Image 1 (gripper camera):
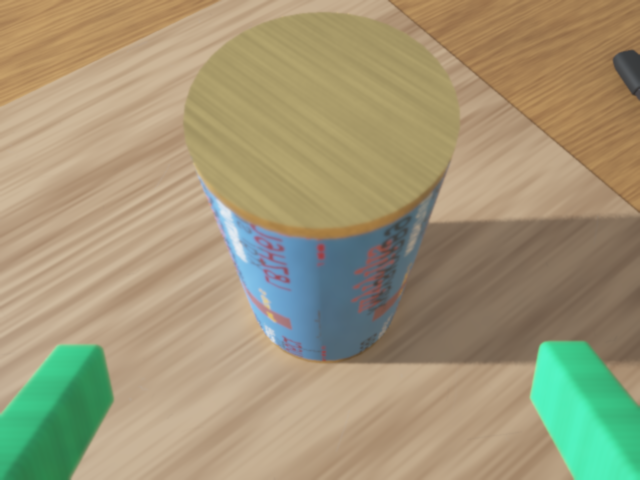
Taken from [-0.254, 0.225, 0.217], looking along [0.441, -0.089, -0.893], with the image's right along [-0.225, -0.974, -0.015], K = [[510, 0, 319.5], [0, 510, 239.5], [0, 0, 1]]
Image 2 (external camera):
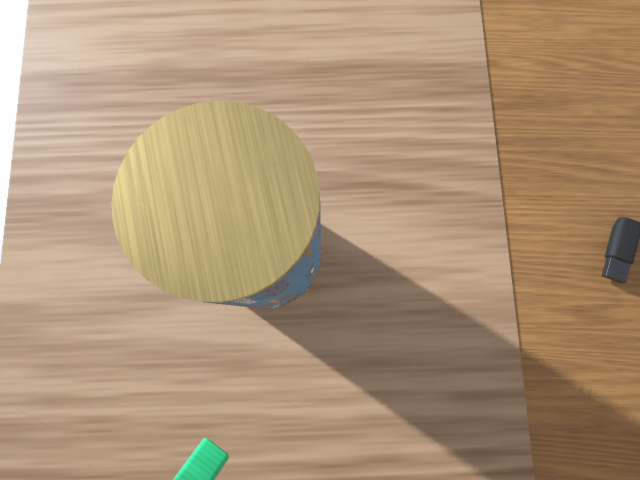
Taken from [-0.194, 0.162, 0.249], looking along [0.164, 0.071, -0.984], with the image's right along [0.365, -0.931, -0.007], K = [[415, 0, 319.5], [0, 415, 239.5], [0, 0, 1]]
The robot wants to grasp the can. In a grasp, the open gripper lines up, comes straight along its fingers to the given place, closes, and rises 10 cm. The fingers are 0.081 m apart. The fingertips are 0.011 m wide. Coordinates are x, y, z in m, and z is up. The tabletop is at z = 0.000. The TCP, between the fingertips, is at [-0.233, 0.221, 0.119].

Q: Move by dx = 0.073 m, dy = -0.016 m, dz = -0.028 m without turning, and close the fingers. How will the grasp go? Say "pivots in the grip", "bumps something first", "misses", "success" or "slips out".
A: success

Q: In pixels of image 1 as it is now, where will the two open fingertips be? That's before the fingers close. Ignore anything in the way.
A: [186, 146] and [450, 143]

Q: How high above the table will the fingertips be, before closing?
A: 0.090 m
